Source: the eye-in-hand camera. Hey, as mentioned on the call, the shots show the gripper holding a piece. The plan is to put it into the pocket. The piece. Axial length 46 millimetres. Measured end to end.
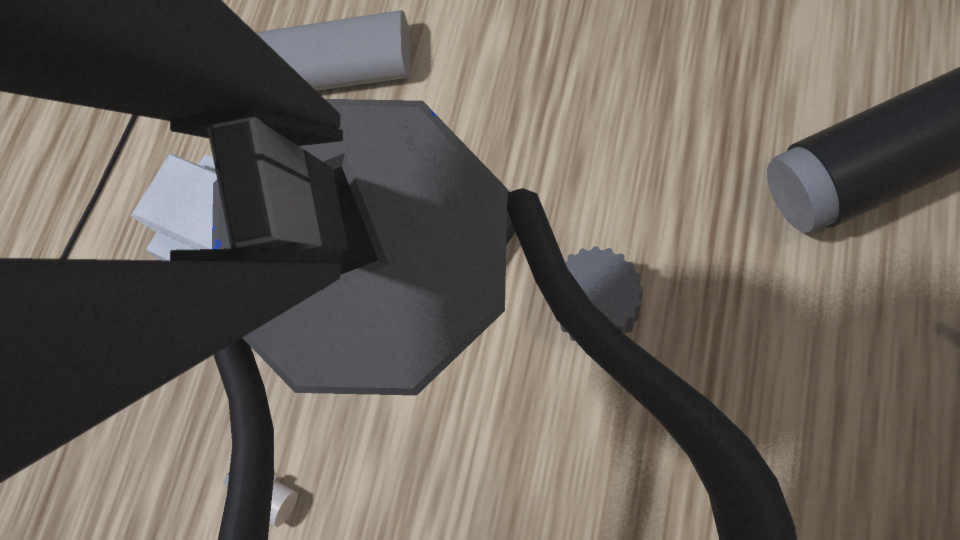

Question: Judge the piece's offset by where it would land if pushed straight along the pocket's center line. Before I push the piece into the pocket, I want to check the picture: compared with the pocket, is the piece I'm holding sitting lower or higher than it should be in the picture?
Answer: higher
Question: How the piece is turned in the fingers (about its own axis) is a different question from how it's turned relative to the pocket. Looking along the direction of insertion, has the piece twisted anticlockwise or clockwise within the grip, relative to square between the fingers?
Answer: anticlockwise
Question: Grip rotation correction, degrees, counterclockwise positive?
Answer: -11°
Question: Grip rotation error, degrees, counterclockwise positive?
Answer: +11°
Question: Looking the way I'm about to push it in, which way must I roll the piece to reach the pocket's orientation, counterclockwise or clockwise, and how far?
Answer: Counterclockwise, 10°.
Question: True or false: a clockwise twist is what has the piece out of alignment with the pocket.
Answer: True
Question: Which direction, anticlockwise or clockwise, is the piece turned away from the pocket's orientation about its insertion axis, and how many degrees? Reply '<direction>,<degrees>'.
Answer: clockwise,10
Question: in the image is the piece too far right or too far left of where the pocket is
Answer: too far left
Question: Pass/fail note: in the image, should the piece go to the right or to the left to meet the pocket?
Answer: To the right
